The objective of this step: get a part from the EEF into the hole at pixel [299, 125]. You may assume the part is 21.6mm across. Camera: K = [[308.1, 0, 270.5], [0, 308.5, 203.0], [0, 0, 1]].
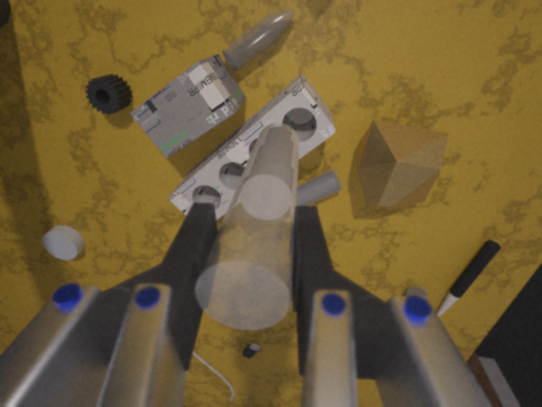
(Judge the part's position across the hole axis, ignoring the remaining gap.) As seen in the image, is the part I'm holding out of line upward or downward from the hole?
upward

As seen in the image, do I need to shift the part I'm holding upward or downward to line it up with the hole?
downward
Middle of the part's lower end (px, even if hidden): (278, 143)
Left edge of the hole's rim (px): (281, 124)
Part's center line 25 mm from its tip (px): (274, 162)
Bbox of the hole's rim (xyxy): [281, 107, 316, 142]
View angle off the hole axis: 16.0 degrees
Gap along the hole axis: 65.4 mm
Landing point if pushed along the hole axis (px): (285, 111)
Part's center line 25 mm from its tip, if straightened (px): (274, 162)
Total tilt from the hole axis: 0.0 degrees
